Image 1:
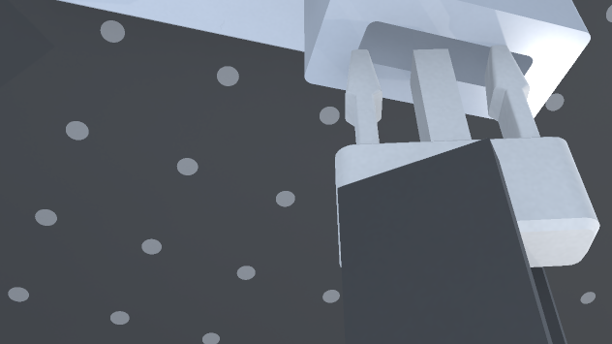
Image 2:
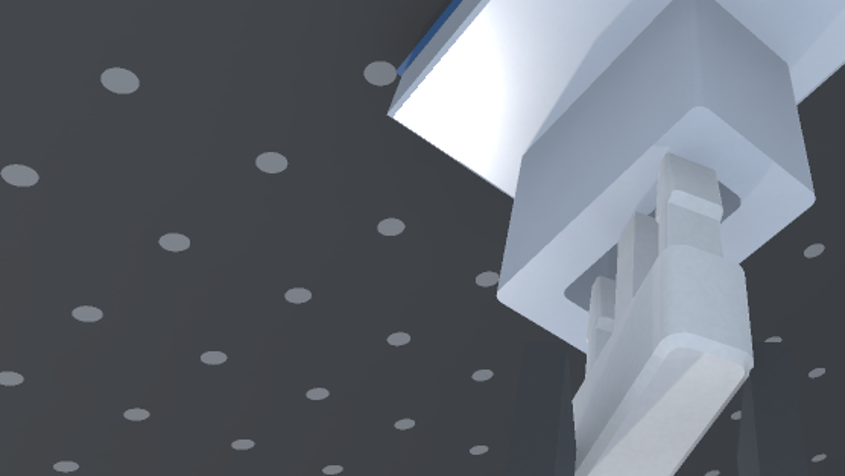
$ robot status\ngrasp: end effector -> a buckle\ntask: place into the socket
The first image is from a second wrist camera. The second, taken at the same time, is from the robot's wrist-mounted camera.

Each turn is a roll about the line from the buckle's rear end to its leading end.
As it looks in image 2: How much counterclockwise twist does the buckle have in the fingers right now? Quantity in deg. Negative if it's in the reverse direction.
-25

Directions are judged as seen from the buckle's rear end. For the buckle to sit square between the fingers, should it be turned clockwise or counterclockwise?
counterclockwise
